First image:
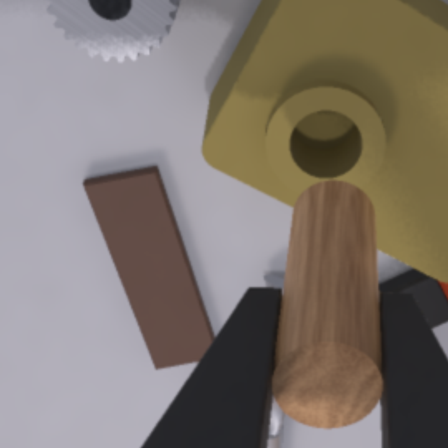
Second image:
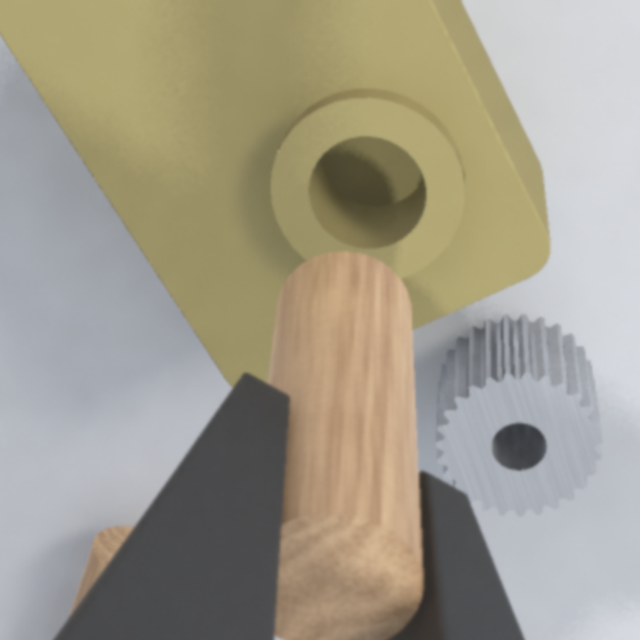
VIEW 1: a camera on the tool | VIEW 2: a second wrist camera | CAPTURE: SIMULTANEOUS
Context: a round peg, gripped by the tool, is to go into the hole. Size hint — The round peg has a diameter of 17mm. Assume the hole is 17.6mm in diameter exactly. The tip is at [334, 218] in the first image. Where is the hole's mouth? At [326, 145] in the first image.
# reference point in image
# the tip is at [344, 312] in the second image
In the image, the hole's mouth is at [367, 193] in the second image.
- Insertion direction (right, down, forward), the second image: [0.02, -0.52, 0.85]
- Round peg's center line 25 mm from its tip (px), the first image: [331, 282]
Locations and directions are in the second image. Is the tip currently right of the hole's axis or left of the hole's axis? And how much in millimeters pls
0.2 mm left
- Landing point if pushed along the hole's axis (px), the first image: [325, 141]
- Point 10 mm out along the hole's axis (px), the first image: [328, 162]
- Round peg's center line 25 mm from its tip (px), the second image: [340, 417]
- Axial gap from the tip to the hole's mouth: 39.1 mm
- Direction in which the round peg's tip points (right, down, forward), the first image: [-0.04, -0.56, 0.83]
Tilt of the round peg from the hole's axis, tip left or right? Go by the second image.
Left
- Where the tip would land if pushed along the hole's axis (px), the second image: [365, 200]
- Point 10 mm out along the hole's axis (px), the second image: [363, 218]
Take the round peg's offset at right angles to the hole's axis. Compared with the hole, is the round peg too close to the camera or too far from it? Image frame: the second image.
Too far
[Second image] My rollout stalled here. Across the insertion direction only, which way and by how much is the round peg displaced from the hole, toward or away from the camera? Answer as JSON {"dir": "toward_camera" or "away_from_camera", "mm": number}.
{"dir": "away_from_camera", "mm": 1.1}
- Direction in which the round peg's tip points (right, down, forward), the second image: [-0.04, -0.56, 0.83]
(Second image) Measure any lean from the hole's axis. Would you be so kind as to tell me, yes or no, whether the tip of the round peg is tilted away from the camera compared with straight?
No
